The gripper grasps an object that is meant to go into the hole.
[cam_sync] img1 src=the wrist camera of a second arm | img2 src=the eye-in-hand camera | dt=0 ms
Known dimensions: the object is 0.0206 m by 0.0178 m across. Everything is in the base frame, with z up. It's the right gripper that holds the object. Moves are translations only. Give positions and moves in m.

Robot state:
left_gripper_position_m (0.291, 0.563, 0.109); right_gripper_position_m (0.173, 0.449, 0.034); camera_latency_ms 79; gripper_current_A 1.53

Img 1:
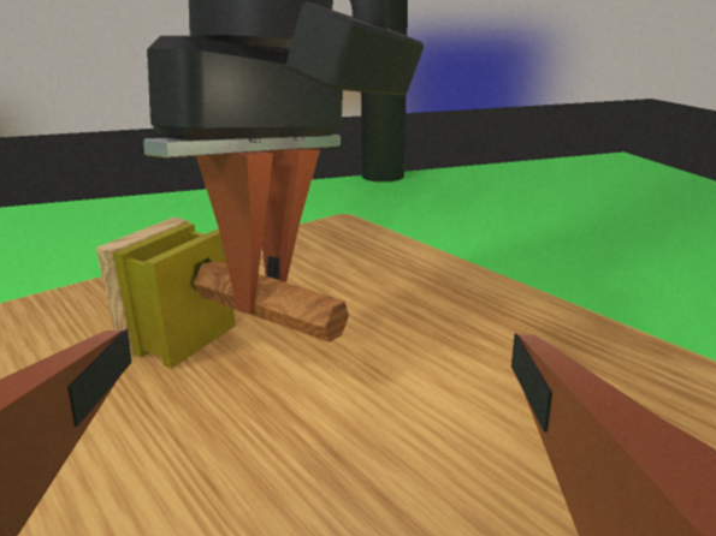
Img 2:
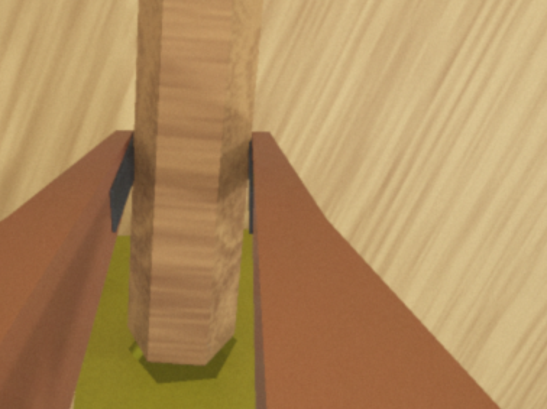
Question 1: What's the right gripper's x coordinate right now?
0.173 m
